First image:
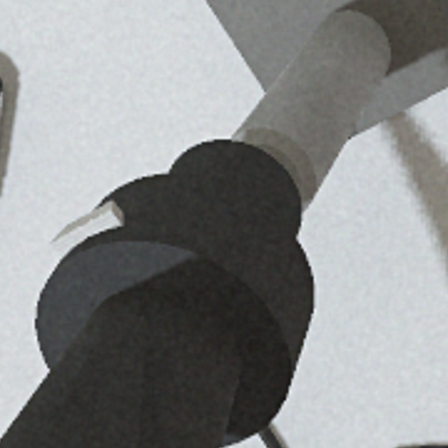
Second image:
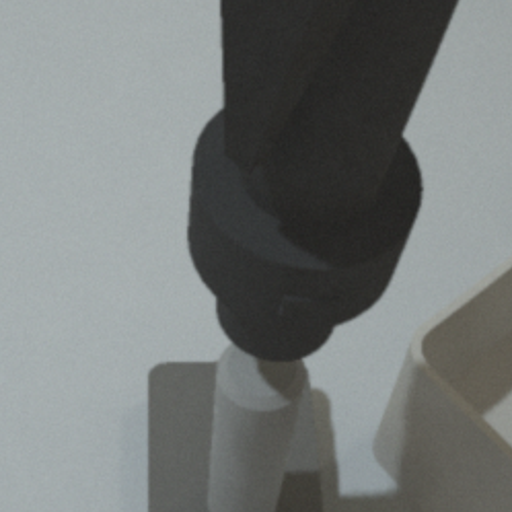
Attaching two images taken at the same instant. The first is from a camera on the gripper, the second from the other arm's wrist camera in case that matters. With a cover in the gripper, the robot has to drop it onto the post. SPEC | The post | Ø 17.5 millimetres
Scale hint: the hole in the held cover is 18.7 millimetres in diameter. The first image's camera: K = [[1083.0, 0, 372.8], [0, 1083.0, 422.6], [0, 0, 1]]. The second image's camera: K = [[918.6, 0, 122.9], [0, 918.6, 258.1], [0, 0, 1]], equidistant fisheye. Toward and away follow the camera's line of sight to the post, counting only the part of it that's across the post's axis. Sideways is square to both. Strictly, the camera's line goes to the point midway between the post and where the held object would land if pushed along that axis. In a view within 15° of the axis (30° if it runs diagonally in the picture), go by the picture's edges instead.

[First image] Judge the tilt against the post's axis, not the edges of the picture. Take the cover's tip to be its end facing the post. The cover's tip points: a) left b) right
a
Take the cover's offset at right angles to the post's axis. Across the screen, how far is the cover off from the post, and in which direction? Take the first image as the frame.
2.0 mm to the left
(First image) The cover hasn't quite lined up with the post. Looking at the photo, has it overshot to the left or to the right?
It has overshot to the left.
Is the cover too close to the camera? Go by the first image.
Yes.
